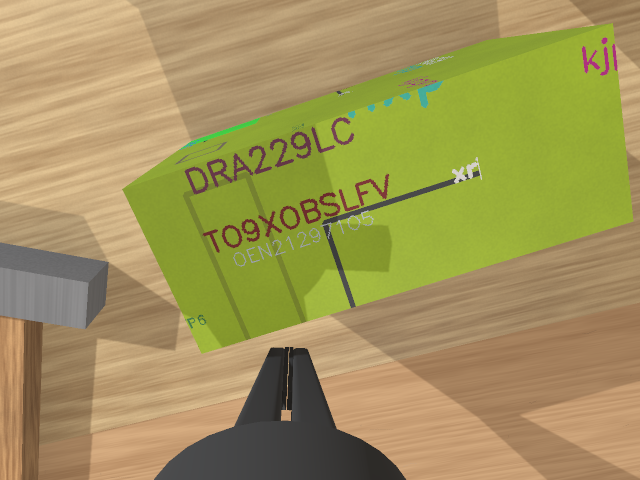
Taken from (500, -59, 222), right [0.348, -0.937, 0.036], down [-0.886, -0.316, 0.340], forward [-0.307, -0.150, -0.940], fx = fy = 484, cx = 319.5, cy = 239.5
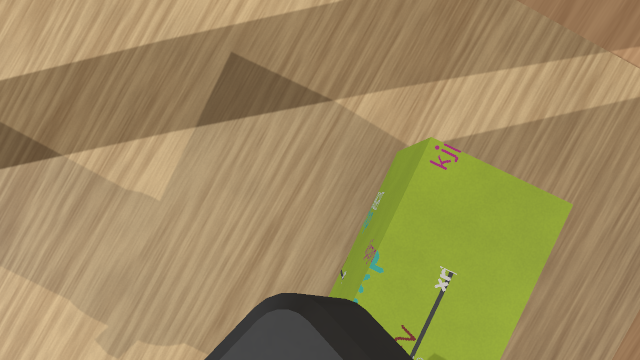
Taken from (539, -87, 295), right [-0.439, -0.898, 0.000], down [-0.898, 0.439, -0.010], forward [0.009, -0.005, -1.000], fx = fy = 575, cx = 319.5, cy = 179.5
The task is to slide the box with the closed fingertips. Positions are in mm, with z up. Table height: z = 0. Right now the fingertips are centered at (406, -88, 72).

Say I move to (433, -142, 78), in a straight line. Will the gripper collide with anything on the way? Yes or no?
No

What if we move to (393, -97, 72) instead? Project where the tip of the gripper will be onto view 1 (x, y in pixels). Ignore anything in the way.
(299, 389)

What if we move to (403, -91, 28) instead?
(294, 307)

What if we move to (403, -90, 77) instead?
(291, 372)

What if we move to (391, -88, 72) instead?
(275, 388)

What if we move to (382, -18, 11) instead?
(134, 281)

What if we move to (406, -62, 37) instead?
(231, 291)

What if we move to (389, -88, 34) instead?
(278, 338)

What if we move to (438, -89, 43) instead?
(319, 248)
